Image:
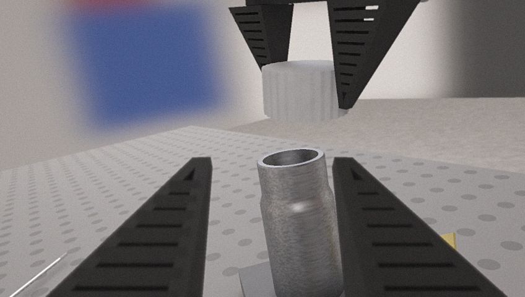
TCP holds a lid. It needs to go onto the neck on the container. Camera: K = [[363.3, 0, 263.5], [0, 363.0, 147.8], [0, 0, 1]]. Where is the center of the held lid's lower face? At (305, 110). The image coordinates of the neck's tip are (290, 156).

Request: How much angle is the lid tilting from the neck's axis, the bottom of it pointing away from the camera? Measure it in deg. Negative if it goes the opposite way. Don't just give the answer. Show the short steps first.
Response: If it were straight, the lid would be seen about 82° from end-on
It's seen about 75° from end-on
Its back end leans 82 - 75 = 7° toward the camera, so its bottom points away from the camera
=> 7

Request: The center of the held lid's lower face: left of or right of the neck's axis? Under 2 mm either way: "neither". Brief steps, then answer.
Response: Bottom at (305, 110), neck at (290, 156)
Gap along the axis ≈ 27.5 mm
Pushed straight on, it lands at (312, 159)
Its miss has a component of 21.4 px right
Scale that way ≈ 1.77 px/mm
Offset = 21.4 / 1.77 = 12.1 mm
=> right

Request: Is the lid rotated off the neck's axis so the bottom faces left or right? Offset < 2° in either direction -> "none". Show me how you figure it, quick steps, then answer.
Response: Bottom at (305, 110)
20 mm back along its center line: (305, 72)
If it were straight, that would be at (300, 72)
The difference has a component of 4.5 px right
At about 1.94 px/mm, that's 4.5 / 1.94 = 2.3 mm
Its back end leans asin(2.3 / 20) = 7° that way, so its bottom points left
=> left

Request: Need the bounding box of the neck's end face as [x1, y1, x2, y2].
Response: [257, 148, 323, 167]

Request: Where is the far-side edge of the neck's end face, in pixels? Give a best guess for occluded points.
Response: (290, 149)

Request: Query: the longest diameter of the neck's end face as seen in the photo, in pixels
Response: 66 px

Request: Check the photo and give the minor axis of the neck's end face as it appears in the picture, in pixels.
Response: 17 px

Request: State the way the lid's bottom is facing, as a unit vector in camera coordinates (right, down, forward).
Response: [0.05, 0.94, 0.35]

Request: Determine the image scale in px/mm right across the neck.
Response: 1.7

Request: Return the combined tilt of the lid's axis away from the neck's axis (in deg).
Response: 10°
